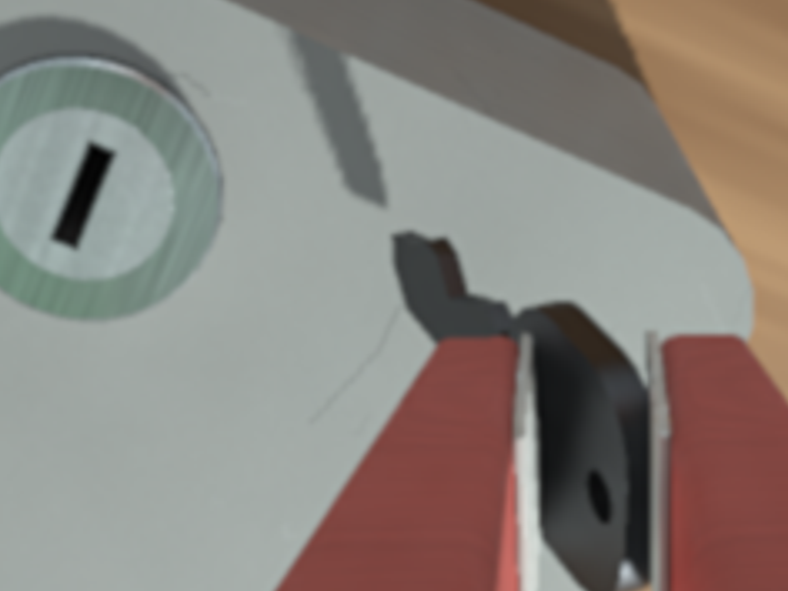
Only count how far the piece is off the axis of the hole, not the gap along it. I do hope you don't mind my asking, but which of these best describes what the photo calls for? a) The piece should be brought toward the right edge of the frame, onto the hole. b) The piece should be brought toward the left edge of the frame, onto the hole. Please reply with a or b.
b

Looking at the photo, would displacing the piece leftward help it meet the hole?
Yes

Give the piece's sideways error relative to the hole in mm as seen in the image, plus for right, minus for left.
+26.9 mm

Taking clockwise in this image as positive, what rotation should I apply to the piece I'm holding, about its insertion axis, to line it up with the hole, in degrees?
+27.0°

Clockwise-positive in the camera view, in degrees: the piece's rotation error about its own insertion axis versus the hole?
-27.0°

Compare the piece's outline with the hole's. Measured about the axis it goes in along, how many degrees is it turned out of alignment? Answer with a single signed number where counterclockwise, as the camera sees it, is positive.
+27.0 degrees

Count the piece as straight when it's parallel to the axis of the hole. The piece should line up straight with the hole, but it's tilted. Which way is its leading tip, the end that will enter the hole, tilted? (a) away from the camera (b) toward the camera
b

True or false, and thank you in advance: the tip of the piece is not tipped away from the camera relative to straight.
True

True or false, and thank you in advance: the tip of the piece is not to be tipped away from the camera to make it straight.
False

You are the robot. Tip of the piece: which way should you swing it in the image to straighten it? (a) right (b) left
a

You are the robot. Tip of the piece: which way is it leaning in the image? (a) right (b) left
b
